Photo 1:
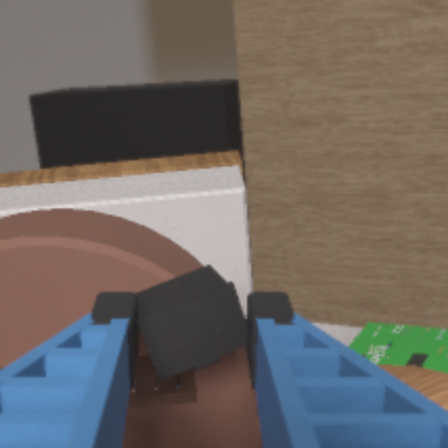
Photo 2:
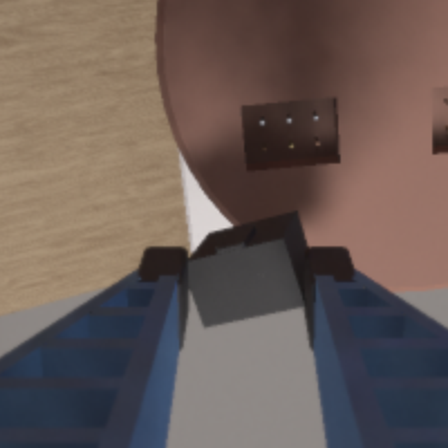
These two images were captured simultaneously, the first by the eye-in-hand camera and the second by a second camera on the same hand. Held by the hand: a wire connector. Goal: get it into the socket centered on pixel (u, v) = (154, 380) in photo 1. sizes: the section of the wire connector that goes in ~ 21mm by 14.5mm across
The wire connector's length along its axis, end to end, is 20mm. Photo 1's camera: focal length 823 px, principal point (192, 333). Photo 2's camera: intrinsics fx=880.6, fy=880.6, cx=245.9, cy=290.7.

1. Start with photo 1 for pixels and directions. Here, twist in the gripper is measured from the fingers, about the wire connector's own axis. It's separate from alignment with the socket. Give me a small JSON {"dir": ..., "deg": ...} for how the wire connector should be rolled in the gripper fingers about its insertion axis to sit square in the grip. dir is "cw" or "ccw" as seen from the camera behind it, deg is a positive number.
{"dir": "cw", "deg": 18}
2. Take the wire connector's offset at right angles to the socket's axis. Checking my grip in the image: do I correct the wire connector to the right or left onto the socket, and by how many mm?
Left, 4 mm
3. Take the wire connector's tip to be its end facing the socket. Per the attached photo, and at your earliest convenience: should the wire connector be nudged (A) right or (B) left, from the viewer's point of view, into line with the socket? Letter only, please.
B
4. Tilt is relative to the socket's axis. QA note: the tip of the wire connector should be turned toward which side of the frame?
Right
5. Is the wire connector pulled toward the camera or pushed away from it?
pulled
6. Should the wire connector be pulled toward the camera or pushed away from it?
pushed
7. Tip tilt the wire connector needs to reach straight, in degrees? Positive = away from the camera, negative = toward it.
-3°
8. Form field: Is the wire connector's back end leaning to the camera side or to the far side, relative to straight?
The back end leans 3° to the camera side.
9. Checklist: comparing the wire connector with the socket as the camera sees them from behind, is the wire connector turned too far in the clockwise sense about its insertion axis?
No
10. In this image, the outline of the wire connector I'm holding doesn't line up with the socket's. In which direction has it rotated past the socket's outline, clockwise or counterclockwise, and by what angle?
Counterclockwise, 13°.
